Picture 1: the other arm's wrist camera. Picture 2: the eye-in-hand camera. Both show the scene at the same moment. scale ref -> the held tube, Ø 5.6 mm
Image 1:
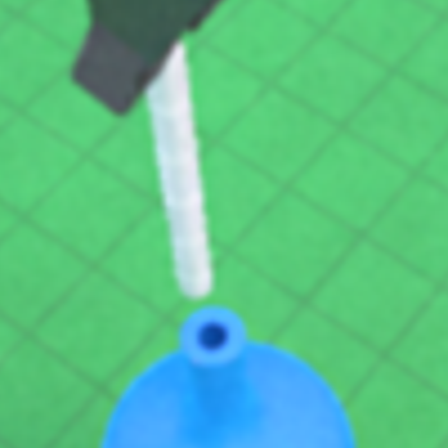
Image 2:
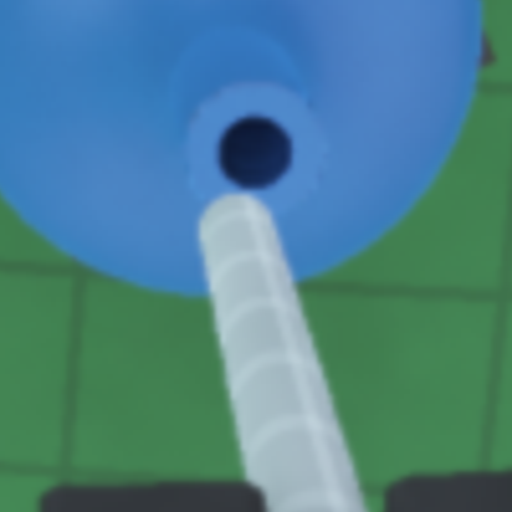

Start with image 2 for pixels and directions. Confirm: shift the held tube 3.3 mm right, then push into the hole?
Yes. It's already straight, so go ahead.
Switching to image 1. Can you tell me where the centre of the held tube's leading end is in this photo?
(195, 283)
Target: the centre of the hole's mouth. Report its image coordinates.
(212, 336)
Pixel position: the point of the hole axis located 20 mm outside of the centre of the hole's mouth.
(206, 287)
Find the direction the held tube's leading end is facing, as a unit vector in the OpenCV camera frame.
[0.02, 0.50, 0.87]
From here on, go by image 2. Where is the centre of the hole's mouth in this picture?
(254, 152)
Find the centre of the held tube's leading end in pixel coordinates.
(236, 229)
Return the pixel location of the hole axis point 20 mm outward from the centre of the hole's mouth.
(272, 204)
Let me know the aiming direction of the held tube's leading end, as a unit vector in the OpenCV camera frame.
[0.01, -0.04, 1.00]
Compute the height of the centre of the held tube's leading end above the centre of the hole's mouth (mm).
26.7
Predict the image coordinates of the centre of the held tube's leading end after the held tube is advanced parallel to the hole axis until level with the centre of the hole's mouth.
(217, 157)
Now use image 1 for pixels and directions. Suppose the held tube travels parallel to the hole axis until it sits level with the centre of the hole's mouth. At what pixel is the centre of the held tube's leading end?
(204, 349)
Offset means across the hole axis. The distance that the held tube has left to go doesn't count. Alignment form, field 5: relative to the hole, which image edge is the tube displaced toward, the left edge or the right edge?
Left edge
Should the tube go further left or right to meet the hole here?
right
